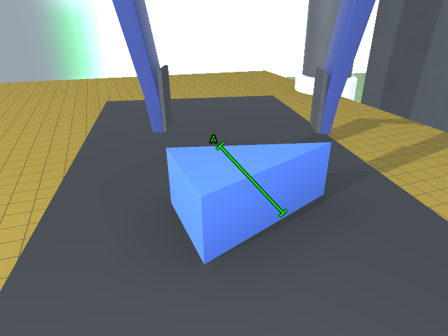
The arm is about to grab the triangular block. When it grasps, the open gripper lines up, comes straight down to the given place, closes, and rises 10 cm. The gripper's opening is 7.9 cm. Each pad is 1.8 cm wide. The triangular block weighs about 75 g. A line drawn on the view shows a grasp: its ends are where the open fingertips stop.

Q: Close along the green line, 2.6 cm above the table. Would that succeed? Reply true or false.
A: true
